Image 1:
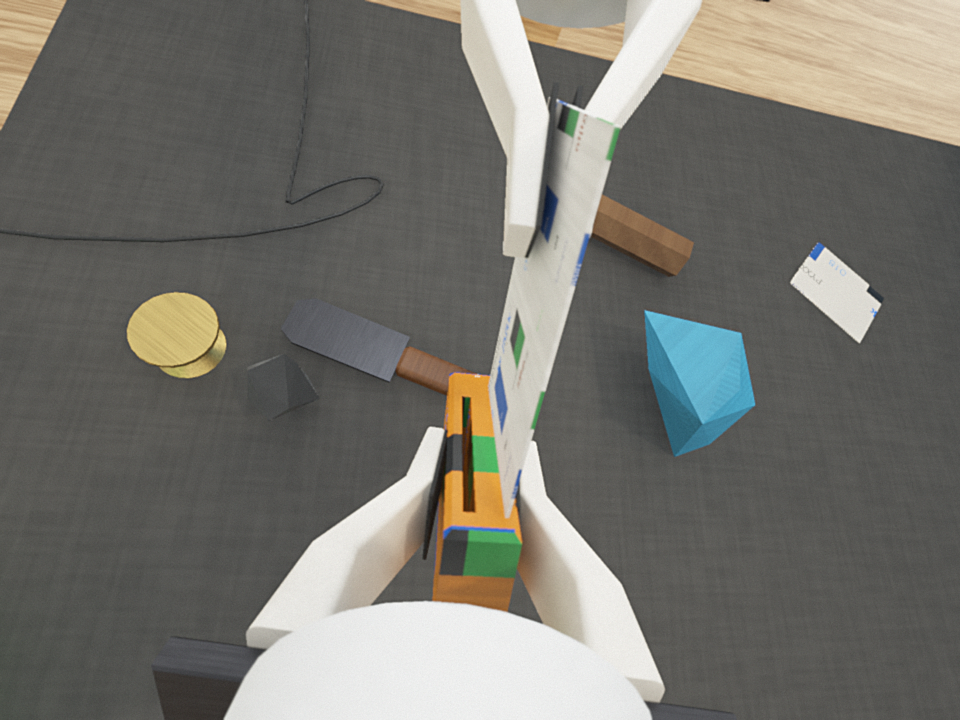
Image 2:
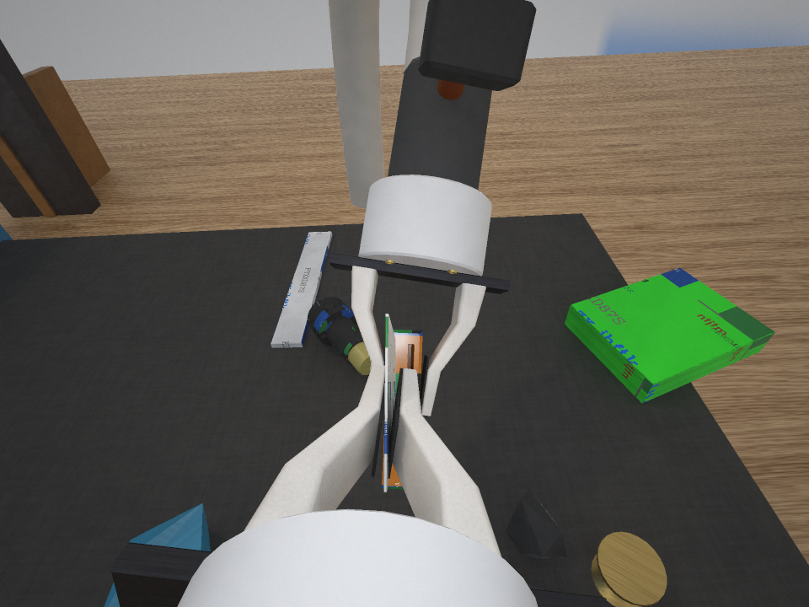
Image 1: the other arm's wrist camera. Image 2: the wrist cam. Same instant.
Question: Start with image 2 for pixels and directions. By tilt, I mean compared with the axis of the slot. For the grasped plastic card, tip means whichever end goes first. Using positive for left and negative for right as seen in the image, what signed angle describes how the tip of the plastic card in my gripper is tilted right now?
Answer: -2°
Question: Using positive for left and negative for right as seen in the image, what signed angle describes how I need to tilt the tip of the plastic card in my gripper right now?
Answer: 2°
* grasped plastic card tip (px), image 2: (394, 391)
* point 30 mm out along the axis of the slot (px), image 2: (411, 408)
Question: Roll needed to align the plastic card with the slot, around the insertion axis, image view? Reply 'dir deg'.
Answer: cw 2
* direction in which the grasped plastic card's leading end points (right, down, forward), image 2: [-0.01, 0.19, 0.98]
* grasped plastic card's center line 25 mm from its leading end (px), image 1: (514, 368)
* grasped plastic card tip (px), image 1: (496, 442)
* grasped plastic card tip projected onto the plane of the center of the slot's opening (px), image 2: (394, 390)
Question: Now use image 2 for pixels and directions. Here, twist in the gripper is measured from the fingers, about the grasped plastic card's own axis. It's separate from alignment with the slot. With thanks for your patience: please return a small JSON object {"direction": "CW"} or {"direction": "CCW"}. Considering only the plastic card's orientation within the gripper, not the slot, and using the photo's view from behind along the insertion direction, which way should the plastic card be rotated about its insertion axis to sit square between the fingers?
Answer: {"direction": "CW"}
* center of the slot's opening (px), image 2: (409, 398)
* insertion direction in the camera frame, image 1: [-0.13, 0.90, 0.42]
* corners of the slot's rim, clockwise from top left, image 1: (461, 395), (470, 396), (475, 512), (463, 511)
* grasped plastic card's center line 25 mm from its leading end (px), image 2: (392, 393)
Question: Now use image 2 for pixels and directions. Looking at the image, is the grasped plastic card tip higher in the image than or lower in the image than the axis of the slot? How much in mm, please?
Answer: 4 mm higher
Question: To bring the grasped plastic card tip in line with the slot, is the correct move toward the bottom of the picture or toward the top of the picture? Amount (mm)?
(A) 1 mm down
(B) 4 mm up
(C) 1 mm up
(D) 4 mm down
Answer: D
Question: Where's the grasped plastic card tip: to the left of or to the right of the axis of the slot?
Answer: left
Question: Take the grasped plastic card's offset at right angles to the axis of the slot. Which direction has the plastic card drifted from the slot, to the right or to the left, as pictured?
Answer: It has drifted to the left.
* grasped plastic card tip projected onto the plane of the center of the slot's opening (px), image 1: (494, 453)
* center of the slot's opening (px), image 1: (467, 443)
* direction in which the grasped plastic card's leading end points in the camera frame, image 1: [-0.17, 0.84, 0.51]
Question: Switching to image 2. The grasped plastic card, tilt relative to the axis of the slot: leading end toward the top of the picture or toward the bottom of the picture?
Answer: down
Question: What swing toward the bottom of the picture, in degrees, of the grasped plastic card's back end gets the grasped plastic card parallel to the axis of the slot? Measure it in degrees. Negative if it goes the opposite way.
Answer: +6
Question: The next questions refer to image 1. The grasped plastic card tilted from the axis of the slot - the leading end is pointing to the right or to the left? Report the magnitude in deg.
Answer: 3° left
